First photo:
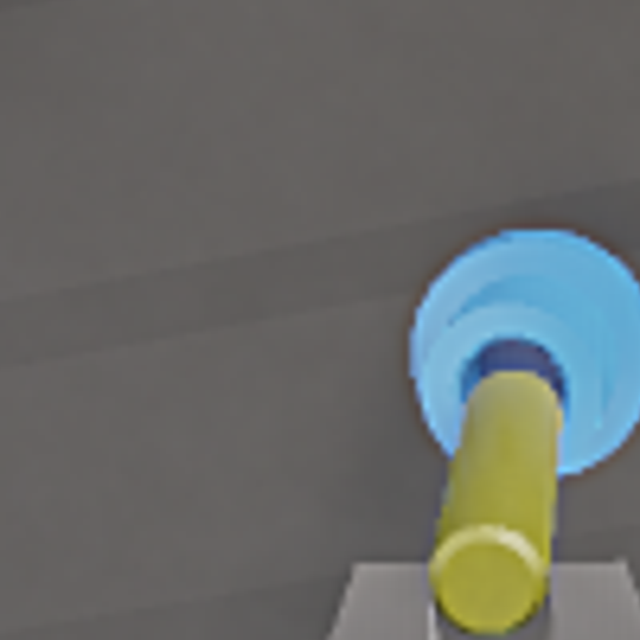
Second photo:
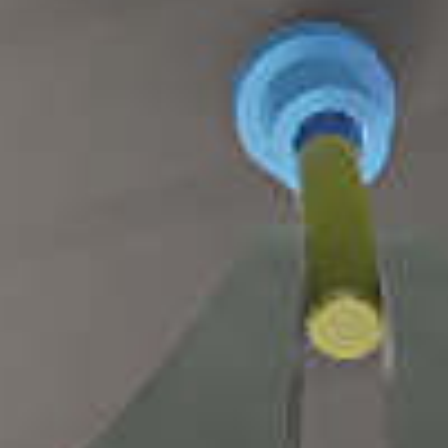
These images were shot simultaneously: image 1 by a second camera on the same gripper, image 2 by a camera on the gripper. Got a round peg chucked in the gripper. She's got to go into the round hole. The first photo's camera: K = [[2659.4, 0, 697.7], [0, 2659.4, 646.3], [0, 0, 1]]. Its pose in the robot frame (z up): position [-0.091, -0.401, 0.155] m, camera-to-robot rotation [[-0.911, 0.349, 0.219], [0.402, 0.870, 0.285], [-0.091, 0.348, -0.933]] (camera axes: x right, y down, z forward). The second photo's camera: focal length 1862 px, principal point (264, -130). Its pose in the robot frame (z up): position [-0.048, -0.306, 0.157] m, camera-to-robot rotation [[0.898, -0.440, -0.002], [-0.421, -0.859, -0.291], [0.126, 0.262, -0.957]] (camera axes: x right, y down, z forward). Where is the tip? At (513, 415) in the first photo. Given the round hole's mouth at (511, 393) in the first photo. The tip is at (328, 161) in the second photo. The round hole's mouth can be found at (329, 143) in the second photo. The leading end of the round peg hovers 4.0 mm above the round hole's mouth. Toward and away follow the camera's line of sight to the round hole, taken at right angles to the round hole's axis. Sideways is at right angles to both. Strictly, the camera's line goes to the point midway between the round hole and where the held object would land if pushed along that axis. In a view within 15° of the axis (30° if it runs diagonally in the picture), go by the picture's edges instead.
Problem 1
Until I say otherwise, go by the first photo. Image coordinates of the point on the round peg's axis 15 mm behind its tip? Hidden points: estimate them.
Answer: (500, 498)
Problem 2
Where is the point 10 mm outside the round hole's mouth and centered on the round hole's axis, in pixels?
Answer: (481, 442)
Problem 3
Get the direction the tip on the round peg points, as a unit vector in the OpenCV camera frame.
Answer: [-0.02, -0.36, 0.93]
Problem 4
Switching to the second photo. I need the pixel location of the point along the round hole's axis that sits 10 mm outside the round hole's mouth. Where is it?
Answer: (349, 193)
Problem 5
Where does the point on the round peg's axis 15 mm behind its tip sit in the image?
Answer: (337, 242)
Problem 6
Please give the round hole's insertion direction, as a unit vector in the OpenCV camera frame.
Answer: [-0.13, -0.26, 0.96]
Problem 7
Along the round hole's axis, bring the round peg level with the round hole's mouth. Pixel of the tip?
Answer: (320, 142)
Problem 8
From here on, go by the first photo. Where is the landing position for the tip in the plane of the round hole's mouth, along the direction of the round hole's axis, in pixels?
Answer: (524, 396)
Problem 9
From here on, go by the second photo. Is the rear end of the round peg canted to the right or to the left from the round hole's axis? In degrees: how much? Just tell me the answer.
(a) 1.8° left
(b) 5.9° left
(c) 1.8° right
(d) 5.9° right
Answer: b
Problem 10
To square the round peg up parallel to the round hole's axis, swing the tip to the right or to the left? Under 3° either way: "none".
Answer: Left
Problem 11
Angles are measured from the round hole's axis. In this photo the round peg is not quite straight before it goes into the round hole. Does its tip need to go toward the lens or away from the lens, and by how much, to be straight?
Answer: Toward the lens, 2.6°
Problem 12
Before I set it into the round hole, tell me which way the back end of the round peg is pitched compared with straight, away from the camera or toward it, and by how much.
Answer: Toward the camera by 2.6°
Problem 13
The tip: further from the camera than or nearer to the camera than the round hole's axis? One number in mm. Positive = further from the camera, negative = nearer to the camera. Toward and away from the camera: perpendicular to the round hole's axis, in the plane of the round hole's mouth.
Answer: -0.4
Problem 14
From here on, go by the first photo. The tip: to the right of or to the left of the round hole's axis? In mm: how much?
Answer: 0.7 mm right
